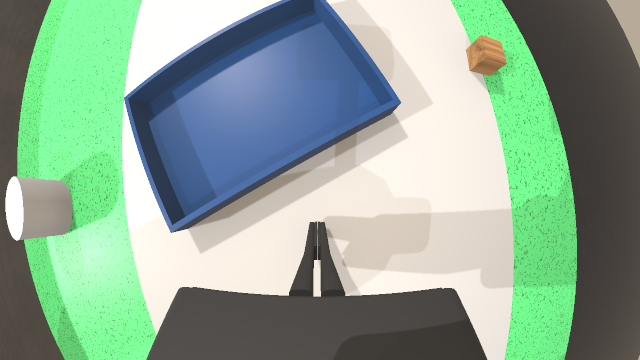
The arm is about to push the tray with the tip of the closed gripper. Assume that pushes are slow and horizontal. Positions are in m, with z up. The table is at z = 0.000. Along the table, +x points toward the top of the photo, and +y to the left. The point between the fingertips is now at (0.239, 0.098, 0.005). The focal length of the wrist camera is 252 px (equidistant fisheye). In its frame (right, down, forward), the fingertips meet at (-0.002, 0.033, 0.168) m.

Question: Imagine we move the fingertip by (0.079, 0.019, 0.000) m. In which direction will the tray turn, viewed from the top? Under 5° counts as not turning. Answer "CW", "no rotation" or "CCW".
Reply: CCW
